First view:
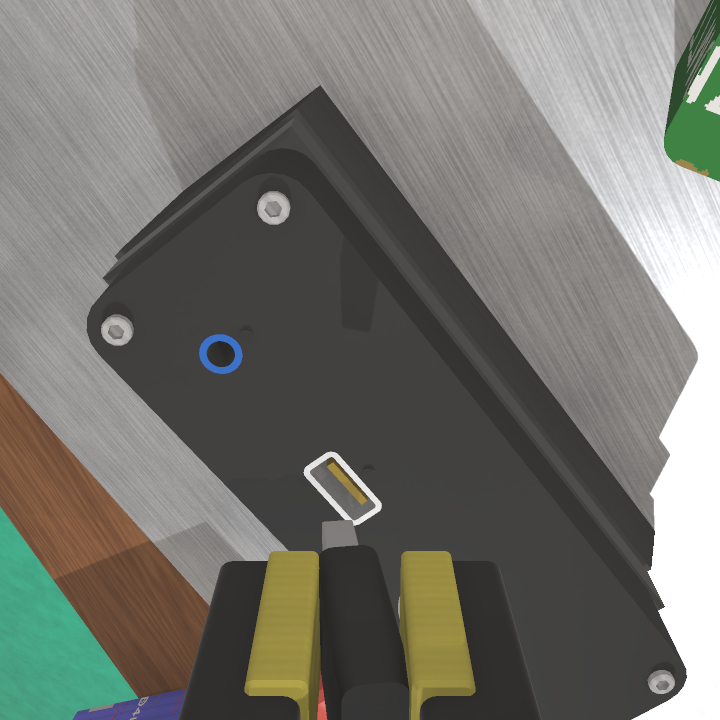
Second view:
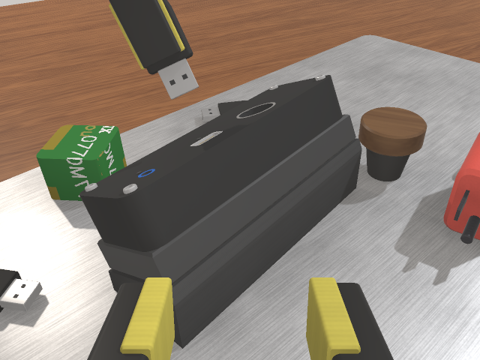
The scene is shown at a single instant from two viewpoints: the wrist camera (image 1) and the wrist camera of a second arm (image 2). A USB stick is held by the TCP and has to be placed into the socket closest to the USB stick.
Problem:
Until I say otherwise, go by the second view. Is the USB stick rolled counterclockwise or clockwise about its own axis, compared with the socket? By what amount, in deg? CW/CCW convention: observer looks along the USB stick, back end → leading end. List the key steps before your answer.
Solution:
Across its leading end, its midline runs from (171, 99) to (199, 86)
Matched to the socket, that would run from (173, 98) to (196, 88)
So it's rolled about 37° clockwise
Answer: 37° clockwise
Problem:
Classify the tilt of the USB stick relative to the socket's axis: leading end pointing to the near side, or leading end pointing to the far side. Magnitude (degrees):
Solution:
8° to the near side
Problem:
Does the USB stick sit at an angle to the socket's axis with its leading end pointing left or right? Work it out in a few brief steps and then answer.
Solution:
Leading end at (185, 93)
10 mm back along its center line: (174, 69)
If it were straight, that would be at (175, 68)
The difference has a component of 1.6 px left
At about 2.57 px/mm, that's 1.6 / 2.57 = 0.6 mm
Its back end leans asin(0.6 / 10) = 3° that way, so its leading end points right
Answer: right
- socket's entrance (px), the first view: (343, 489)
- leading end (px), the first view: (337, 555)
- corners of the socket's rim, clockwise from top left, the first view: (308, 471), (331, 455), (377, 506), (353, 521)
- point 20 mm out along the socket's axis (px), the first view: (341, 561)
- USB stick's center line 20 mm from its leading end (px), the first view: (355, 643)
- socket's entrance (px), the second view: (206, 138)
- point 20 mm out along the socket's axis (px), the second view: (188, 92)
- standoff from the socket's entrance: 20.1 mm
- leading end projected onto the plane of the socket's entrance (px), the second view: (204, 139)
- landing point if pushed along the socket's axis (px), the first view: (340, 483)
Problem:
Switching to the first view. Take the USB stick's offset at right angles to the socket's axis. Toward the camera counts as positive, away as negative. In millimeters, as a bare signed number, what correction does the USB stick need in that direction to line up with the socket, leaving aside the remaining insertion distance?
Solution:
-1.2
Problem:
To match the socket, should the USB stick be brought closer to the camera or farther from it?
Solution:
Farther
